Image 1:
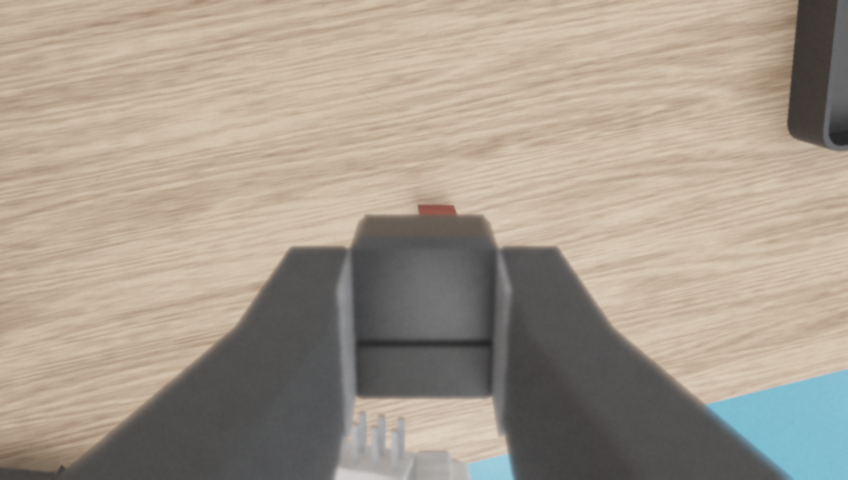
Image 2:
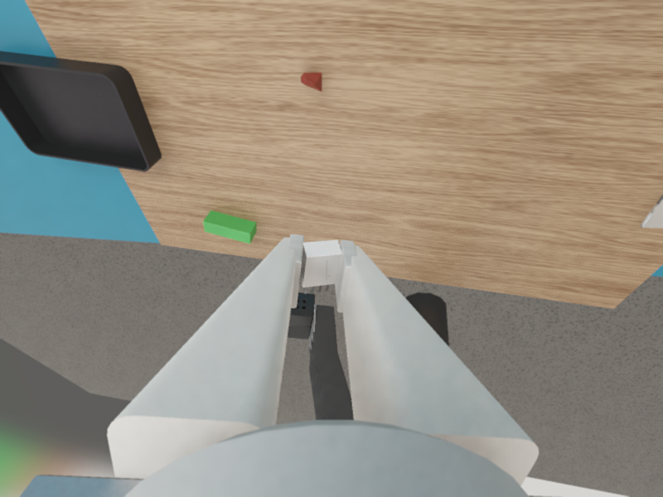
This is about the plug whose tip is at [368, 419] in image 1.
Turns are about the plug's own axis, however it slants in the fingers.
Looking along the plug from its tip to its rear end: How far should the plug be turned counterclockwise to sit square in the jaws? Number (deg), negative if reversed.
15
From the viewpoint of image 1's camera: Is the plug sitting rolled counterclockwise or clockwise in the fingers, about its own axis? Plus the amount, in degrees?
Clockwise, 15°
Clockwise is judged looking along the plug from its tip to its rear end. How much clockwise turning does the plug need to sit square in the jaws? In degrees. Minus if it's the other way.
-15
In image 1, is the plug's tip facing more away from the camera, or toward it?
Toward
